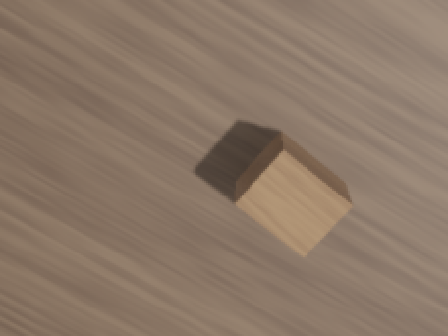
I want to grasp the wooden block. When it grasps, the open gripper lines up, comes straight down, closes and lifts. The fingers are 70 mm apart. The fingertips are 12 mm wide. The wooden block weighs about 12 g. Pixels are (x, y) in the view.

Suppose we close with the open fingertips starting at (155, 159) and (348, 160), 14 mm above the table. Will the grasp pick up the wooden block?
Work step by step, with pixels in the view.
Way in: clear.
The fingers overlap it by 8 mm from their tips.
They meet a corner or a slope.
That's too steep for friction to hold.
Answer: No
